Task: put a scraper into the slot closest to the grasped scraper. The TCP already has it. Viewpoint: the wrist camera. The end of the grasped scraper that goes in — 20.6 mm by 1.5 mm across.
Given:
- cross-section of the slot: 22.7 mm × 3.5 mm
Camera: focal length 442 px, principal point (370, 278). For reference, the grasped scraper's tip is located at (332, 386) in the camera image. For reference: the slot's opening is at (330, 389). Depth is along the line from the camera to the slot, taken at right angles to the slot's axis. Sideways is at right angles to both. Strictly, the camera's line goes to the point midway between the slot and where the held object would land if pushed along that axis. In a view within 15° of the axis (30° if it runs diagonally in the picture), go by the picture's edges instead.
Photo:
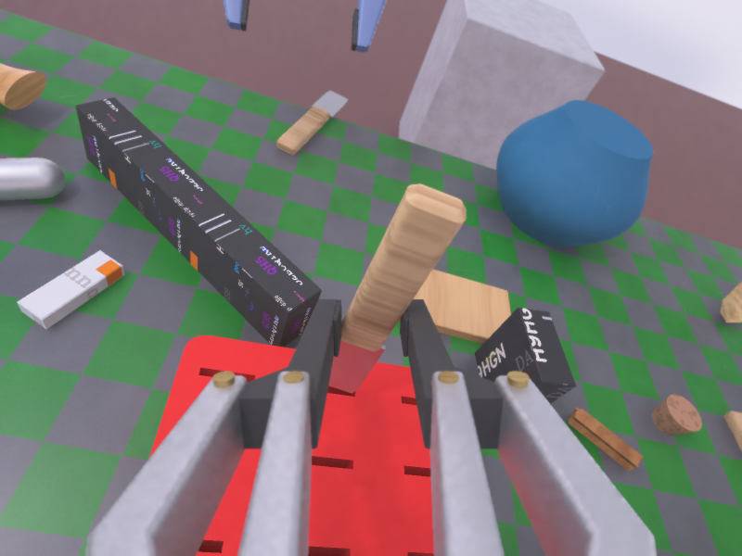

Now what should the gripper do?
Turn the scraper 10° anticlockwise, as seen from its back end. Move the scraper 1.9 mm away from the viewer. Then guide it straight in.

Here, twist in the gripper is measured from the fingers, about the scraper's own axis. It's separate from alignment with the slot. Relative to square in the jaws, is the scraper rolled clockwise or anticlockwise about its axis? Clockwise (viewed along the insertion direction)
clockwise

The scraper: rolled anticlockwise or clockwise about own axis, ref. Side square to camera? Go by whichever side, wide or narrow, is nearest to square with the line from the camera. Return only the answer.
anticlockwise
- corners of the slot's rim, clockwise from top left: (306, 382), (355, 389), (355, 396), (305, 389)
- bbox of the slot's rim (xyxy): [305, 382, 355, 396]
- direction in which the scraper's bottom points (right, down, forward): [-0.31, 0.61, 0.73]
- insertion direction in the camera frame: [-0.29, 0.61, 0.73]
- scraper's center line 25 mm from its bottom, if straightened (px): (346, 358)
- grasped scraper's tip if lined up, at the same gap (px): (334, 382)
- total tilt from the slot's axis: 1°
